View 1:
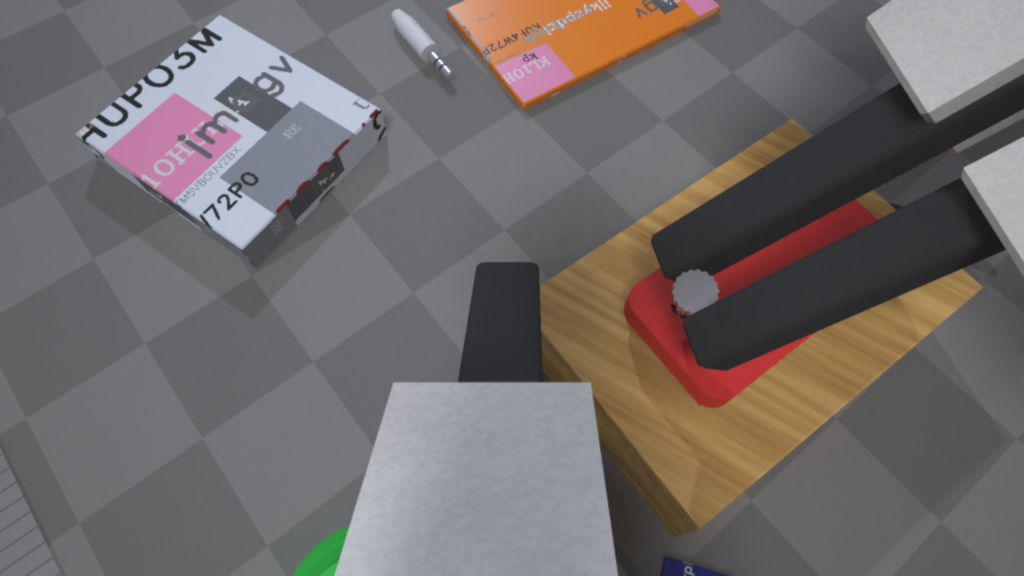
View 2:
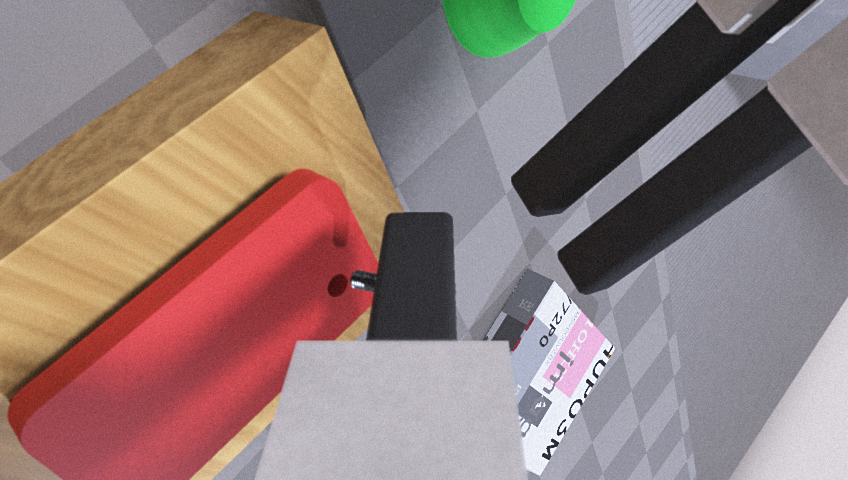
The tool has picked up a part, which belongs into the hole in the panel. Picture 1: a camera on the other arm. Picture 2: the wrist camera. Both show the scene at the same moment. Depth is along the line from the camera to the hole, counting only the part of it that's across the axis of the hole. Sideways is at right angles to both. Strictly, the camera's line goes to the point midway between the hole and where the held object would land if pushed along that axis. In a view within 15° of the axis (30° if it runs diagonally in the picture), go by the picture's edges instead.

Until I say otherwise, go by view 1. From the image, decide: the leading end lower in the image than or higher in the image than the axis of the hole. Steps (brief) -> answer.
Leading end at (685, 311), hole at (681, 306)
Gap along the axis ≈ 4.7 mm
Pushed straight in, it lands at (680, 318)
Its miss has a component of 12.2 px toward the bottom of the picture
Scale that way ≈ 3.73 px/mm
Offset = 12.2 / 3.73 = 3.3 mm
Answer: lower

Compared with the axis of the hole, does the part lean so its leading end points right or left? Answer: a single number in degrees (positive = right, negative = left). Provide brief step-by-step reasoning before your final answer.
Leading end at (685, 311)
20 mm back along its center line: (694, 293)
If it were straight, that would be at (708, 275)
The difference has a component of 15.5 px left
At about 4.67 px/mm, that's 15.5 / 4.67 = 3.3 mm
Its tail end leans asin(3.3 / 20) = 9° that way, so its leading end points right
Answer: 9

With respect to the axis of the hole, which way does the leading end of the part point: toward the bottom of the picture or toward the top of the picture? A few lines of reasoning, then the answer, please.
Leading end at (685, 311)
20 mm back along its center line: (694, 293)
If it were straight, that would be at (708, 275)
The difference has a component of 17.0 px toward the bottom of the picture
At about 4.28 px/mm, that's 17.0 / 4.28 = 4.0 mm
Its tail end leans asin(4.0 / 20) = 12° that way, so its leading end points toward the top of the picture
Answer: up
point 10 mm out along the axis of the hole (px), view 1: (692, 290)
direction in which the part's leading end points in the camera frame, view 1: [0.15, 0.23, 0.96]
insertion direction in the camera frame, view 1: [-0.01, 0.42, 0.91]
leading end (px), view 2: (356, 279)
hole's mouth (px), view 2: (337, 285)
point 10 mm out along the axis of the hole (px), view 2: (367, 304)
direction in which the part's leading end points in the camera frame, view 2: [-0.81, -0.12, 0.58]
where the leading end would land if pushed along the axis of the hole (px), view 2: (342, 270)
